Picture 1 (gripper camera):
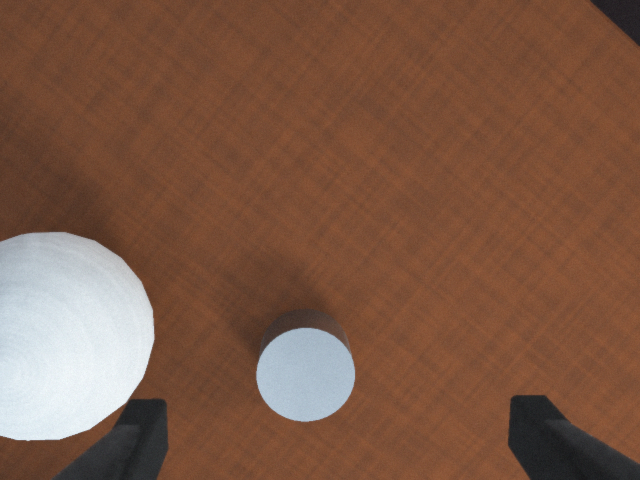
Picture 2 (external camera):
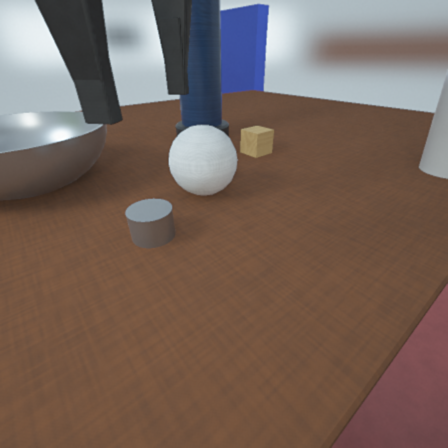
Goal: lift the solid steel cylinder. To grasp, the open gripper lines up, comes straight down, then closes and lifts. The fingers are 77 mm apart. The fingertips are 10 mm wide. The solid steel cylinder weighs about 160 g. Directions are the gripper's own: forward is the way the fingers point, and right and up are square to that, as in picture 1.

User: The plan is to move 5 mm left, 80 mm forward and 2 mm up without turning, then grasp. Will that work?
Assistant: No

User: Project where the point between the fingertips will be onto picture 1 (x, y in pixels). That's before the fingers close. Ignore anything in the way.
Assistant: [310, 314]

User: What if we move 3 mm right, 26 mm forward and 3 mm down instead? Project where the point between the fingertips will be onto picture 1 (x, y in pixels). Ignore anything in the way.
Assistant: [343, 388]
